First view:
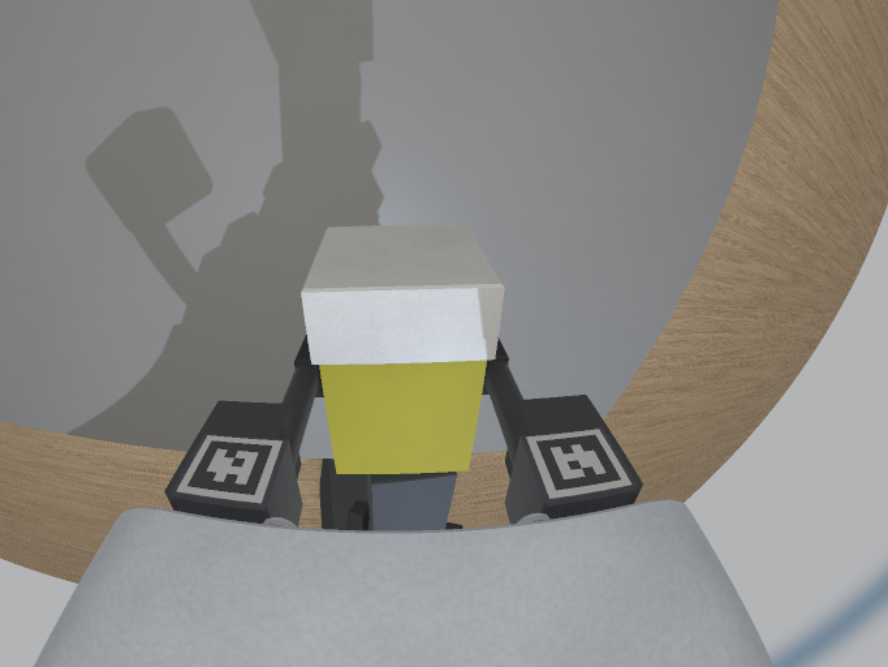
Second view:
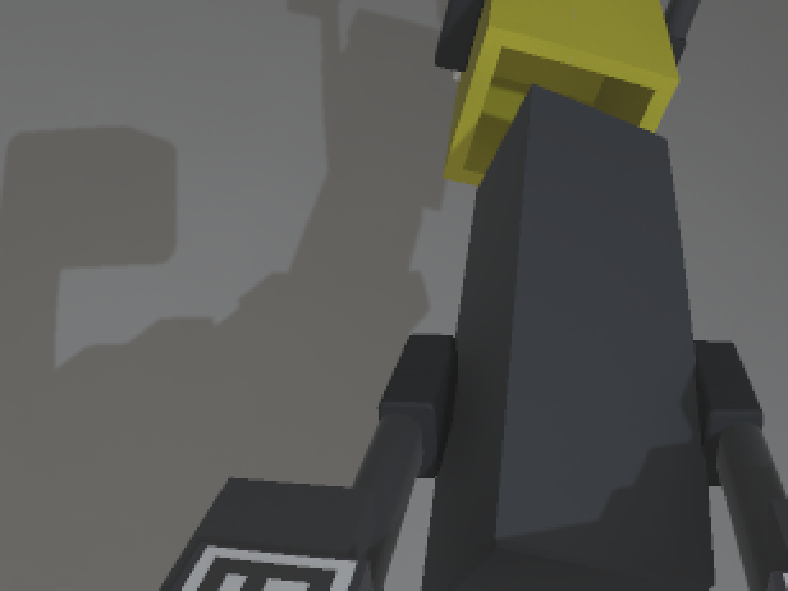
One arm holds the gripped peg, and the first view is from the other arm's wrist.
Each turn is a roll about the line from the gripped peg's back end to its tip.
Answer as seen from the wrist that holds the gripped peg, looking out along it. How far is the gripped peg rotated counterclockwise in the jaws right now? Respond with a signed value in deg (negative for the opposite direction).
-25
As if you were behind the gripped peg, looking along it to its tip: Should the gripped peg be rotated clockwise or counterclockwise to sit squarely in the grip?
counterclockwise
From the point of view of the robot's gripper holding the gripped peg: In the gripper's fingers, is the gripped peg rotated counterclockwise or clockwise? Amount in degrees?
clockwise, 25°
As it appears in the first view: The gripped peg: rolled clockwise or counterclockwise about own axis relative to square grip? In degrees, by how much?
counterclockwise, 25°
